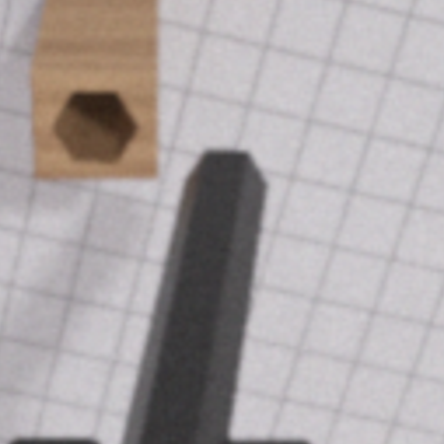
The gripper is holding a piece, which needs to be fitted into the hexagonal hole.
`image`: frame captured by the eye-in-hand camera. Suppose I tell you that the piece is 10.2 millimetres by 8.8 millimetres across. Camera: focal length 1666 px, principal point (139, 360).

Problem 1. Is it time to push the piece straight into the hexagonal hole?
No. Swing the piece's rear end 7° right and 6° to the near side, pivoting on its tip. Shift the piece 15.9 mm left and 4.6 mm to the near side. Then slide it straight in.
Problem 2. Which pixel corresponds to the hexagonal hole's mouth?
(95, 127)
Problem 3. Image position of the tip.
(226, 180)
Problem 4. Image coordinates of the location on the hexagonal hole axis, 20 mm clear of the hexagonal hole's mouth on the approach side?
(88, 192)
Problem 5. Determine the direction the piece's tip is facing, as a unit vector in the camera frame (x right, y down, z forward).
[0.14, -0.56, 0.82]
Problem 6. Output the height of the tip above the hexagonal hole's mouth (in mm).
5.4 mm
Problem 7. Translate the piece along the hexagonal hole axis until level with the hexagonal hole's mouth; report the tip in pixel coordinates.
(225, 163)
